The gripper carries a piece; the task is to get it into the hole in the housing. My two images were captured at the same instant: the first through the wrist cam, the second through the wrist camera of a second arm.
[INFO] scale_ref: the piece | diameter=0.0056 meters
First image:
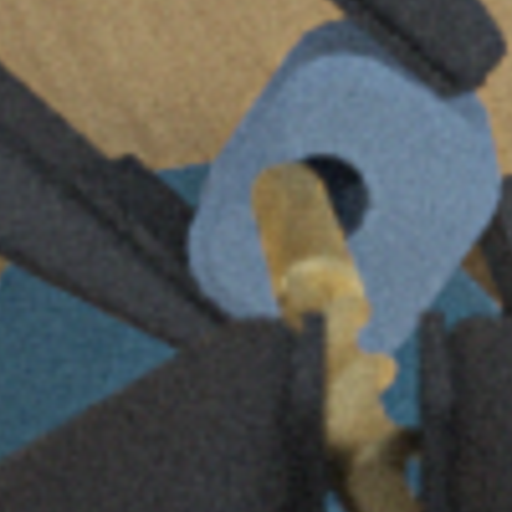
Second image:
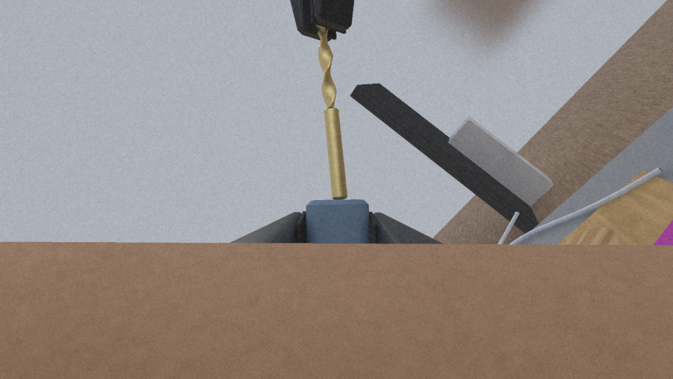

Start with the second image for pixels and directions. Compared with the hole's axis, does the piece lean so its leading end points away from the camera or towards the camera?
towards
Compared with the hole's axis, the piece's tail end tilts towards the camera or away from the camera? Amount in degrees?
away, 4°
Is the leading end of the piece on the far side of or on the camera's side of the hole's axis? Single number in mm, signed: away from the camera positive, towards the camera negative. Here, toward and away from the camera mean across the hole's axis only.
-2.3
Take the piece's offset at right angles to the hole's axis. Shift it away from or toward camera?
Away
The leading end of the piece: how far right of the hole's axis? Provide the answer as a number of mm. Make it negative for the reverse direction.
+1.5
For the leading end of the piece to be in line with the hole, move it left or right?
left
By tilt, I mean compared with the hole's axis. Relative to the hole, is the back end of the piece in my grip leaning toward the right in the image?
No
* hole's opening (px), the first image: (322, 199)
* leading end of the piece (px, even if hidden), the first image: (286, 197)
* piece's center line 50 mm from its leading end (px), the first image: (343, 367)
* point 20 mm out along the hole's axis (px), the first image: (315, 263)
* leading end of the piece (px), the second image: (340, 199)
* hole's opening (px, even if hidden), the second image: (336, 200)
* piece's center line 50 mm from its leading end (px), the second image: (327, 69)
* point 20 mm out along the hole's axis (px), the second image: (335, 146)
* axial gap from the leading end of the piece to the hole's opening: 0.4 mm
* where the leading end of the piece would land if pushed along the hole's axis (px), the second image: (340, 200)
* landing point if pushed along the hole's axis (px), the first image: (286, 195)
